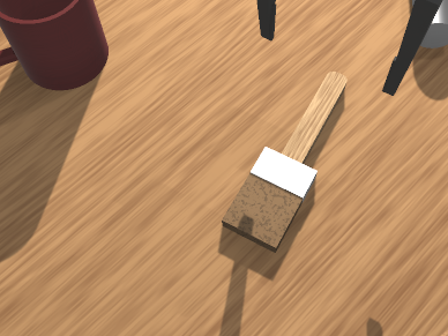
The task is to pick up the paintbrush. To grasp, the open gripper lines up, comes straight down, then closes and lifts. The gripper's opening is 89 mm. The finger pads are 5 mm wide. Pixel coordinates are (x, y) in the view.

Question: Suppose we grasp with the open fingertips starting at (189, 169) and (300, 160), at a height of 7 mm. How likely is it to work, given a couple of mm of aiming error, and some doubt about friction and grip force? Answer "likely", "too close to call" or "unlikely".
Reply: unlikely
